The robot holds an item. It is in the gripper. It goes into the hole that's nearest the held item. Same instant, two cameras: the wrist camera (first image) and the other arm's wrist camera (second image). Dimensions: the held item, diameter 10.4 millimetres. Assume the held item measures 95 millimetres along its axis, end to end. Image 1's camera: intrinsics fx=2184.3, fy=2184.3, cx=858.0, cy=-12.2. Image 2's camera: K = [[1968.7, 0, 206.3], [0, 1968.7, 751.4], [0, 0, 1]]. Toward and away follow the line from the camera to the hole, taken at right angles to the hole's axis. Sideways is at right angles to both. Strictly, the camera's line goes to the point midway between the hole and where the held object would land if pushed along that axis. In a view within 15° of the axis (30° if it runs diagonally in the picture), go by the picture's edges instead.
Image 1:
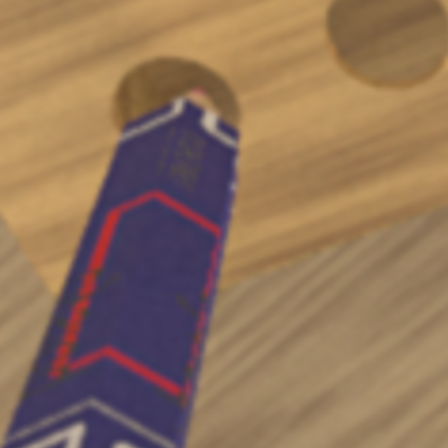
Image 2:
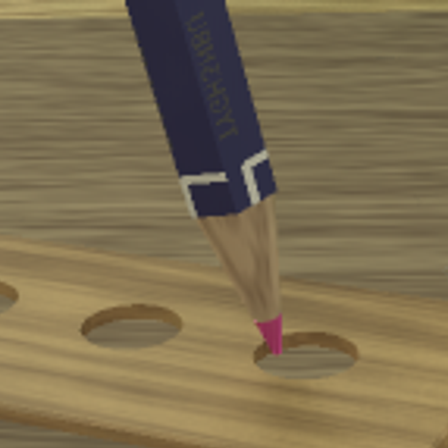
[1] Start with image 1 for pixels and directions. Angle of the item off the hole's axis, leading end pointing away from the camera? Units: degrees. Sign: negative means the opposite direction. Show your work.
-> If it were straight, the item would be seen about 30° from end-on
It's seen about 17° from end-on
Its tail end leans 30 - 17 = 13° toward the camera, so its leading end points away from the camera
So: 13

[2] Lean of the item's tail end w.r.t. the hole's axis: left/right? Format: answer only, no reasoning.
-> right

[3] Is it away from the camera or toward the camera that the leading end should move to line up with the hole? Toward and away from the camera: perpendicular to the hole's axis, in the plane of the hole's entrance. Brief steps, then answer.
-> Image 1: leading end at [198, 95], hole at [176, 113]
Image 2: leading end at [277, 352], hole at [305, 355]
Let g be the gap along the axis, d the offset away from image 1's camera, and s the offset to the right in image 1
s ≈ 1.1 mm
In image 1 it looks -2.3 mm out along the axis: 0.51 g + 0.86 d = -2.3
In image 2 it looks 0.3 mm out along the axis: 0.9 g + 0.13 d + 0.42 s = 0.3
Solving: g = 0.2 mm, d = -2.8 mm
So: away
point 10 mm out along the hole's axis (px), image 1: [149, 167]
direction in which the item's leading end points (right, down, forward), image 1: [-0.21, -0.23, 0.95]
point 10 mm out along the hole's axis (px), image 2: [304, 266]
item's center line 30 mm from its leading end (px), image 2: [199, 83]
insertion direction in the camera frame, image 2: [0.05, 0.79, 0.61]
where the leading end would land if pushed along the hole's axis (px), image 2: [277, 355]
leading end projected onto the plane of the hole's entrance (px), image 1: [199, 93]
